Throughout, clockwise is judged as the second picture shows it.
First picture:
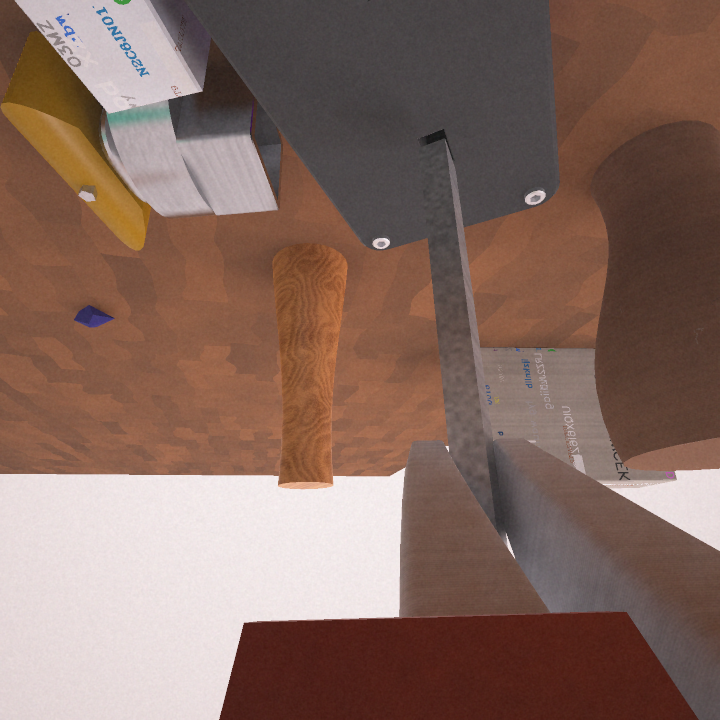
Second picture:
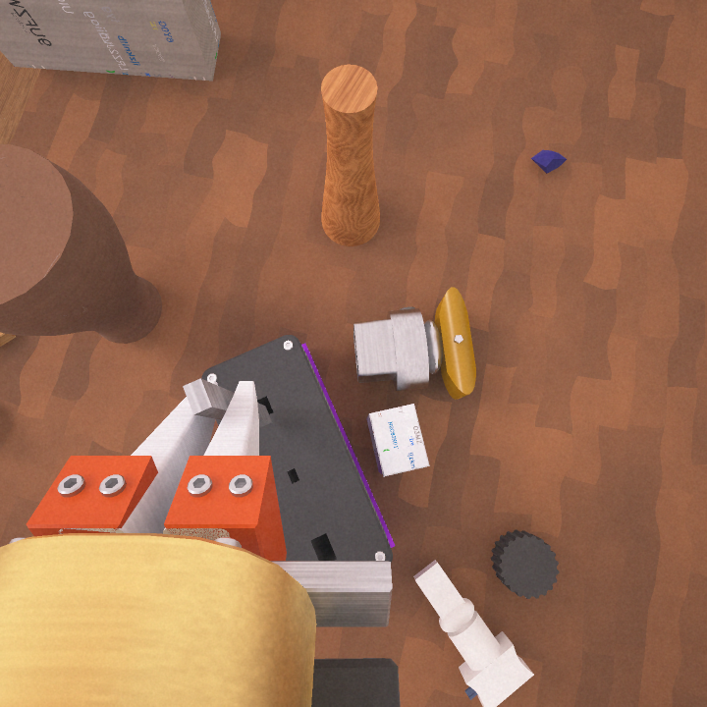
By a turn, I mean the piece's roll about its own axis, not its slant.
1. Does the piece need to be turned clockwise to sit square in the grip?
yes
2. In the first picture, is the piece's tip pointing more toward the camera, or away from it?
away
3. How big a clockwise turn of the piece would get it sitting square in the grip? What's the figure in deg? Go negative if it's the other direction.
24.4
